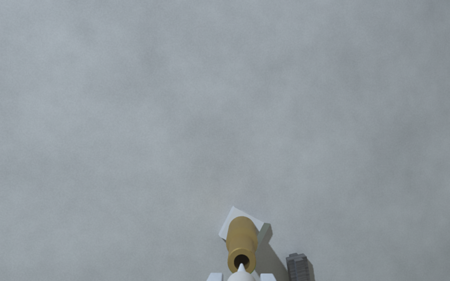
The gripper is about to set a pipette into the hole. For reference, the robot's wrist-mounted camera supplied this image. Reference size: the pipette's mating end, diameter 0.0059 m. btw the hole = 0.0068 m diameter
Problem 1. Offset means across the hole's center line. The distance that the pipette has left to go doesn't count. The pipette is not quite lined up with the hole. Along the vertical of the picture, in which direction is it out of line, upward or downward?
Upward
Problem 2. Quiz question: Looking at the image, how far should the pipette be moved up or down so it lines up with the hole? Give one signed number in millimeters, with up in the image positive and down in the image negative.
-3 mm
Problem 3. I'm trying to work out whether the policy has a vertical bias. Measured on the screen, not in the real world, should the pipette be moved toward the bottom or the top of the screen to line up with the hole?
Bottom
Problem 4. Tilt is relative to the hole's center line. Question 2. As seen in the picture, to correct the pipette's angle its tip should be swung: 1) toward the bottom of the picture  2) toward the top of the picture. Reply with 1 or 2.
2
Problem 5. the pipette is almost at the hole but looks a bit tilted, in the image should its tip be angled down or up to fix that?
its tip should be angled up.
